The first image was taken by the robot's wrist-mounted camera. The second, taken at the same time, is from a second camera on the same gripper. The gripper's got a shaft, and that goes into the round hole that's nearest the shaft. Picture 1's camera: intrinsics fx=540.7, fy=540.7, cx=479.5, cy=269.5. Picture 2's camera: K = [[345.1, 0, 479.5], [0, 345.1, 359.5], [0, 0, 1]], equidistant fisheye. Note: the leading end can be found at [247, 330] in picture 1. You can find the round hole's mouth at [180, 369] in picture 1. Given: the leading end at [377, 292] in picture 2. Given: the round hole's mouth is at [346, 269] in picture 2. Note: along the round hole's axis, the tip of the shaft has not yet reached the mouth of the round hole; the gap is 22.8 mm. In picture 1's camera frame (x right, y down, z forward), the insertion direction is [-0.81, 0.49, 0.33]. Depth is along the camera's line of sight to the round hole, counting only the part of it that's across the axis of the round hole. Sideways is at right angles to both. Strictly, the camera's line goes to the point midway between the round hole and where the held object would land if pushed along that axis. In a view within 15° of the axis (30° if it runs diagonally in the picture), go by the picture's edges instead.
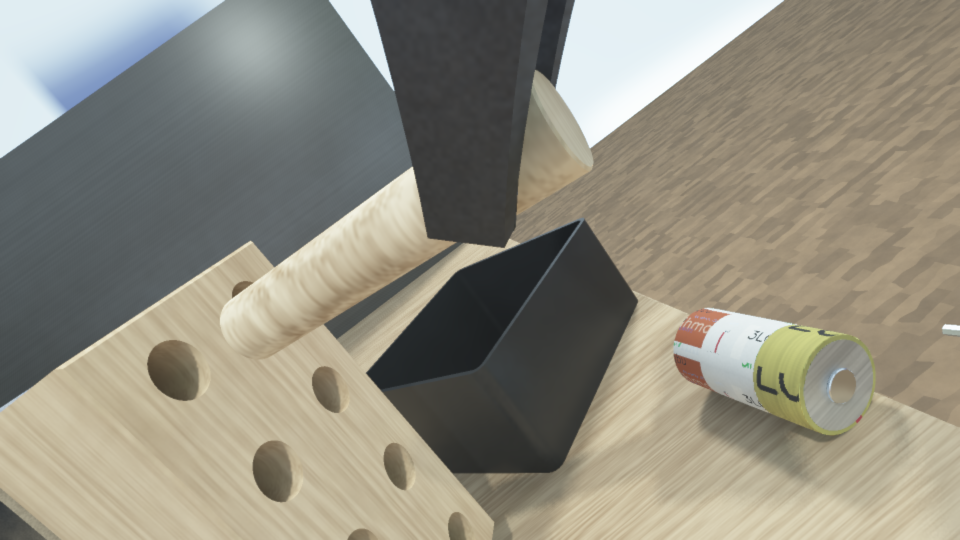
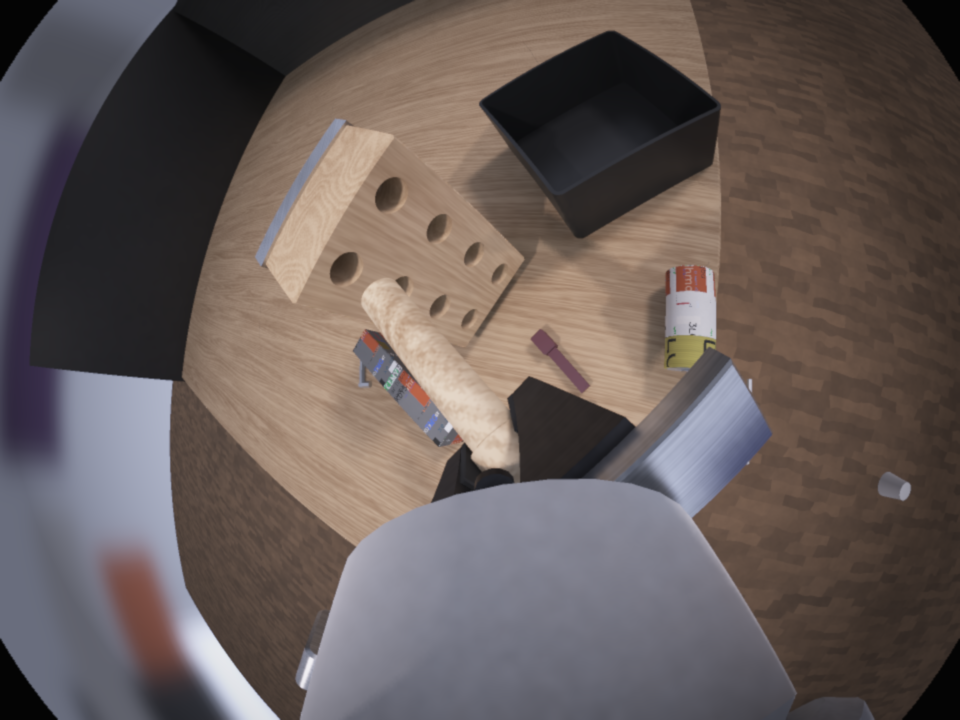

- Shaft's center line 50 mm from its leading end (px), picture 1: [397, 230]
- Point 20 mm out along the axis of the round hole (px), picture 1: [233, 333]
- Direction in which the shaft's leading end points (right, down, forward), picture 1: [-0.78, 0.44, 0.45]
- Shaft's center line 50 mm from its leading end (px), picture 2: [452, 385]
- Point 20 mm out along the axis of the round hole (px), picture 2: [370, 290]
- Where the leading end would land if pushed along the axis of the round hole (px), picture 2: [350, 268]
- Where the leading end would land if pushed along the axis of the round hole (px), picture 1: [187, 372]
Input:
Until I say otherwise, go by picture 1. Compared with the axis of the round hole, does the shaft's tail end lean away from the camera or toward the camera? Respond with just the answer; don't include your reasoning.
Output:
Toward
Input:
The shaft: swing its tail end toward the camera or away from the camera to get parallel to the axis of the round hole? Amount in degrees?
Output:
Away, 8 degrees
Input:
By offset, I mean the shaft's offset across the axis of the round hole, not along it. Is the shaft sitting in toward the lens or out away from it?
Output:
out
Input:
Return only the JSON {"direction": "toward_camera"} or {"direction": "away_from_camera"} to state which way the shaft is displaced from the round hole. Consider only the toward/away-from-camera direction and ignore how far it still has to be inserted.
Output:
{"direction": "away_from_camera"}
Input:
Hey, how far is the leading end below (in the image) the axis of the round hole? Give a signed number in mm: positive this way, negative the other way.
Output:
1
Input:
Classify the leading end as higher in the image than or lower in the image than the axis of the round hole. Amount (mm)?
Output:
Lower, 1 mm
